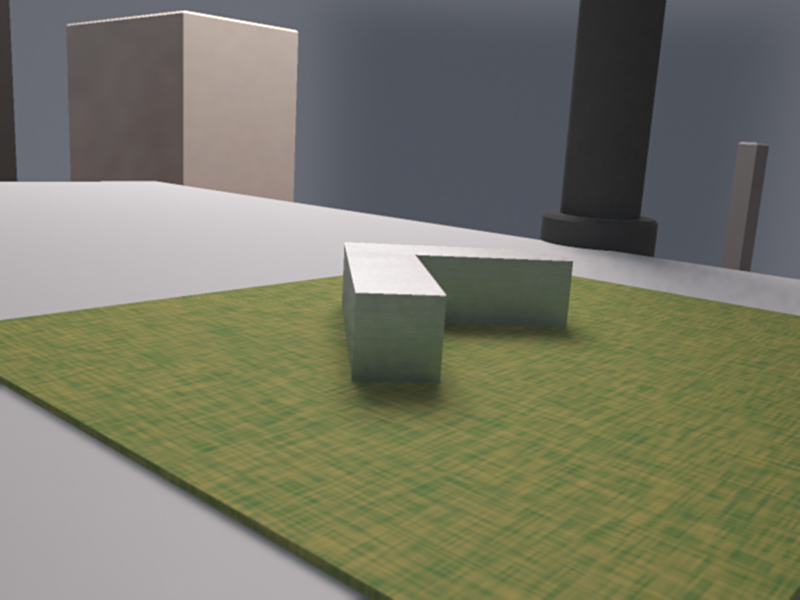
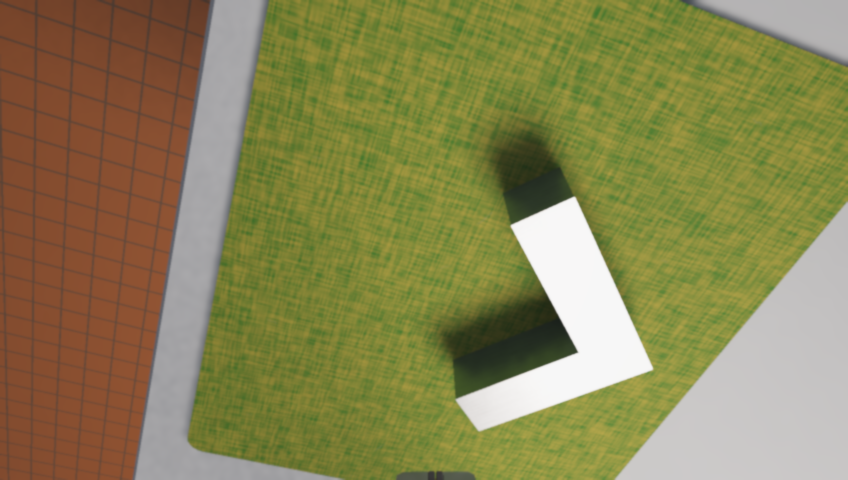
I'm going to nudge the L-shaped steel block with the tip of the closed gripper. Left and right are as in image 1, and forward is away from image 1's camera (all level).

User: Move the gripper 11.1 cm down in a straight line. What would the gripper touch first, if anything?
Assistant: Nothing
